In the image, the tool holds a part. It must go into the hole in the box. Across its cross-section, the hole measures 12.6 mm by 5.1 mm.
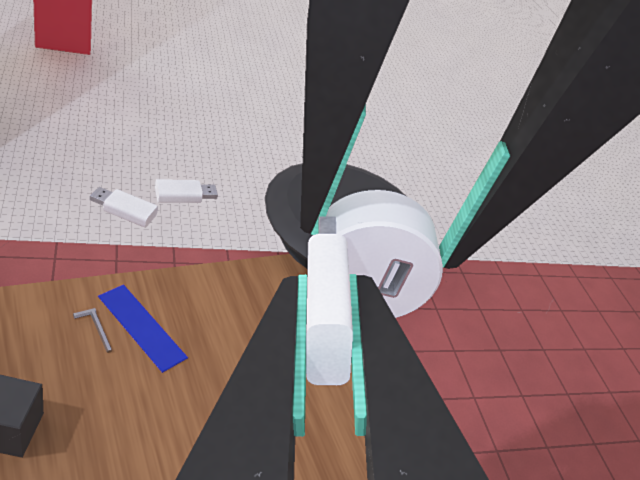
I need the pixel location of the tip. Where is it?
(326, 234)
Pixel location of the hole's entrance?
(394, 278)
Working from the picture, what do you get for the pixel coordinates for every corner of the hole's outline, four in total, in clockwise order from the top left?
(394, 260), (411, 264), (394, 296), (378, 292)
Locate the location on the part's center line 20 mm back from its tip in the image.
(327, 283)
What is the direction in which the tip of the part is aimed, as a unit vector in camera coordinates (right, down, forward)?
[0.00, -0.59, 0.81]
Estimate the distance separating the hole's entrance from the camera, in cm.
18.1 cm
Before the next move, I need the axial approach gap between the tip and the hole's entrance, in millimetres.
3
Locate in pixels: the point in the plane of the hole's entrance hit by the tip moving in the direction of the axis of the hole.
(327, 228)
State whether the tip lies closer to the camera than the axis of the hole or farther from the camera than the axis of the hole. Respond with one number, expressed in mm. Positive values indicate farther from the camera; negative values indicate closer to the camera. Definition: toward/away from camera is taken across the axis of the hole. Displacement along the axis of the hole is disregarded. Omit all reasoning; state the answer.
-19
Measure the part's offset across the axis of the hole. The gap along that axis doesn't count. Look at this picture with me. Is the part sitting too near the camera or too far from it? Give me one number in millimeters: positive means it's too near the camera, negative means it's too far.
+19 mm
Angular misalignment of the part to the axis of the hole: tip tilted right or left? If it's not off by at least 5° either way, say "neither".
neither
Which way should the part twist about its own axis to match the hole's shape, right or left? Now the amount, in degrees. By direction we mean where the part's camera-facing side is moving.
16.1° right
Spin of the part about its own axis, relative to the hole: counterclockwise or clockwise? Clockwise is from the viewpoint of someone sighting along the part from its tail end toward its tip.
Counterclockwise
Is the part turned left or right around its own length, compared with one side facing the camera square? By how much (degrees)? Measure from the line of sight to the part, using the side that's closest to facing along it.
2.0° right
